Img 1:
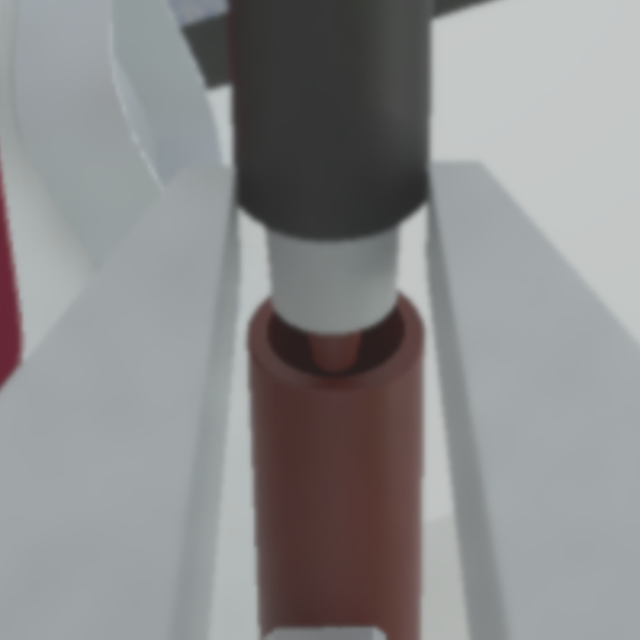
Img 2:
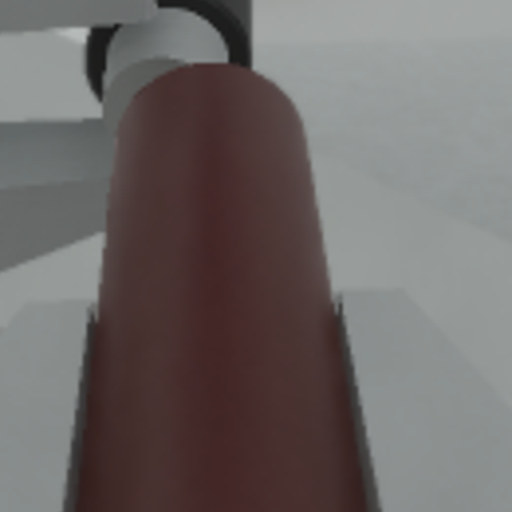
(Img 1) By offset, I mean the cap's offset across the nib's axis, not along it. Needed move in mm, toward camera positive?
4.9 mm
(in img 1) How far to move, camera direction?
4.9 mm toward the camera.
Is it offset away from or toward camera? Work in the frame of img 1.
Away
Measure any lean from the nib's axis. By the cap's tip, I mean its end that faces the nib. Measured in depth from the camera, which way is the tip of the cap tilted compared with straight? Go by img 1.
Toward the camera
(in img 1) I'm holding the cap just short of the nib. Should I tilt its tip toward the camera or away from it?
Away from the camera.
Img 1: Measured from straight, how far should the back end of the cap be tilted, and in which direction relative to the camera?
2.1°, toward the camera
